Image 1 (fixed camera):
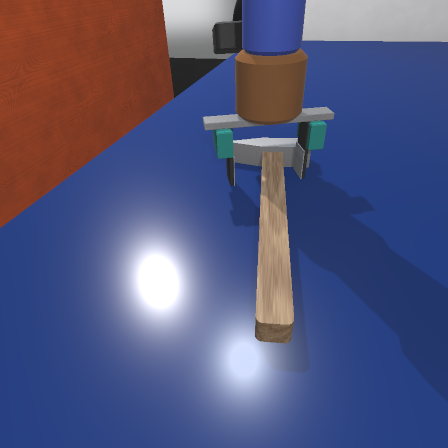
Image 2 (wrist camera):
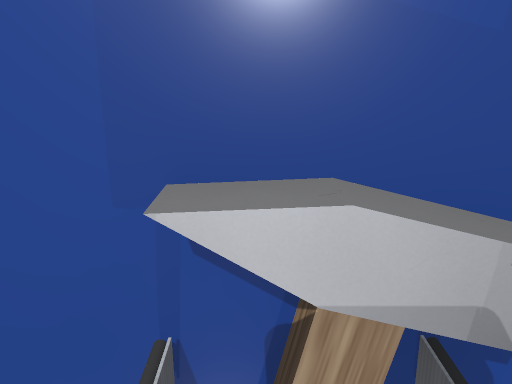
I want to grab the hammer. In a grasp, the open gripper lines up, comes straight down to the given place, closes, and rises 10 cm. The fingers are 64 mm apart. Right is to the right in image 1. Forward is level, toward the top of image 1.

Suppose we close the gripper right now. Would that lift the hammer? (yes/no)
yes
